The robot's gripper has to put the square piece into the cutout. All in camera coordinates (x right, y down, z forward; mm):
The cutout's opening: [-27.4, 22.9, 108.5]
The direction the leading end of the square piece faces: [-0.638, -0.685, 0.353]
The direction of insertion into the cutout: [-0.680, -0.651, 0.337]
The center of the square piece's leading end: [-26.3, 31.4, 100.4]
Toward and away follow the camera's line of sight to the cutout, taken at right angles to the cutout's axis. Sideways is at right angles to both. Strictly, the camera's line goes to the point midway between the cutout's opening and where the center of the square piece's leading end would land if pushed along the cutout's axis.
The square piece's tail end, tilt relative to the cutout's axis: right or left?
left
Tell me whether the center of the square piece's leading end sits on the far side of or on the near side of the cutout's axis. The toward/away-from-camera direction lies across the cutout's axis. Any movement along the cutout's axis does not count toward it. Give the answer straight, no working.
near side
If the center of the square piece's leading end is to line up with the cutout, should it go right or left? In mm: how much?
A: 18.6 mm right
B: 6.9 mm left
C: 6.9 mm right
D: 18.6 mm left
C
